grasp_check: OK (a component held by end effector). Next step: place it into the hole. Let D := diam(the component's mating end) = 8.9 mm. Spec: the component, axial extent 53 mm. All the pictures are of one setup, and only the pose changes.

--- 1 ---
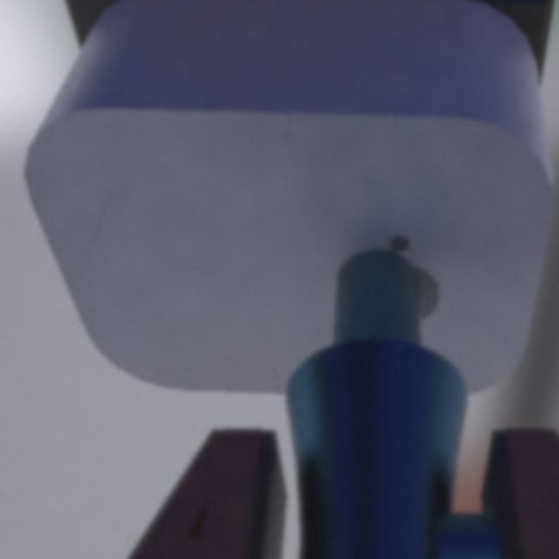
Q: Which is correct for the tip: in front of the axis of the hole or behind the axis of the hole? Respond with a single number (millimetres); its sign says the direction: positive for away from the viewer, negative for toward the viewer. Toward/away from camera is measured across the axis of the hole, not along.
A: -4.0
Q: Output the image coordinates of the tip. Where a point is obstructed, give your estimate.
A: (377, 280)

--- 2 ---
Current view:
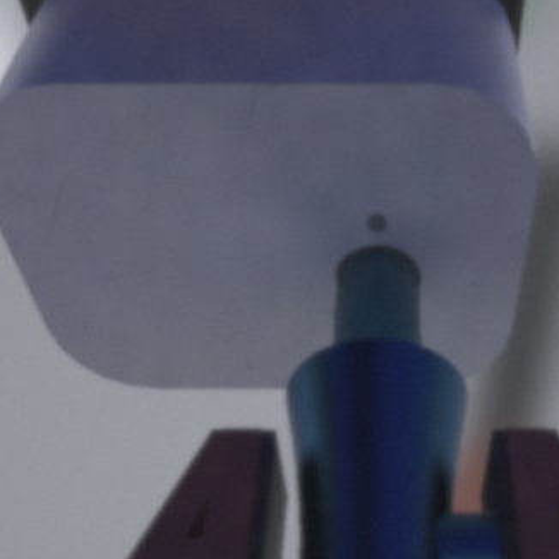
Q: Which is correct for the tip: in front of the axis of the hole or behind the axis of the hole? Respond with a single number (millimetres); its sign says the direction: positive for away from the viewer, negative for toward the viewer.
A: 0.0
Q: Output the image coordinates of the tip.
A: (377, 280)
